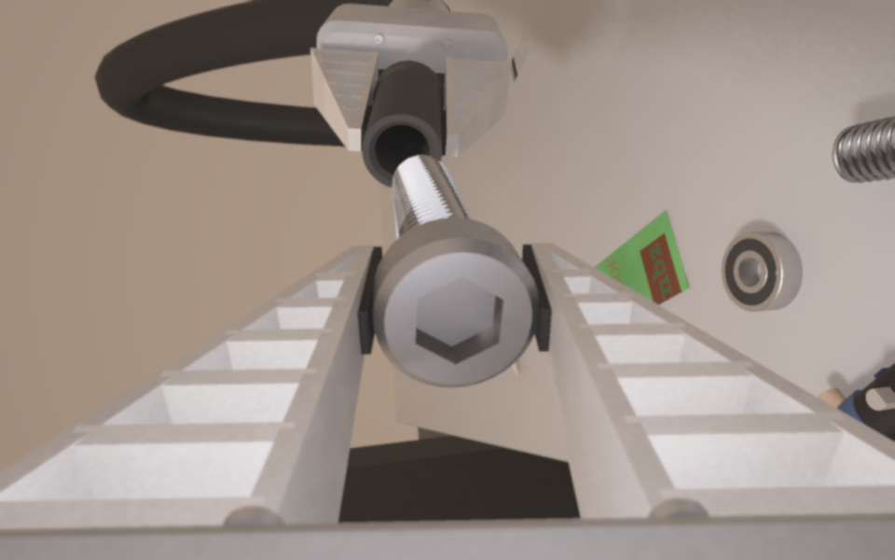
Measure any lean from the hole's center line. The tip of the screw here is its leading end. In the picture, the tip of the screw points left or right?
left

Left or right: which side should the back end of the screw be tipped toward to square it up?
Left

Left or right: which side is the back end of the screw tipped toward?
Right

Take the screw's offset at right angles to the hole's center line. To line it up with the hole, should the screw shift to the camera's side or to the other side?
the other side

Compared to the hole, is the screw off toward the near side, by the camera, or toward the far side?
Toward the near side, 2 mm.

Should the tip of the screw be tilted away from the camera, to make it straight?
No

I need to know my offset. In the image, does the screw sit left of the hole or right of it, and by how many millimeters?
Right of it, 8 mm
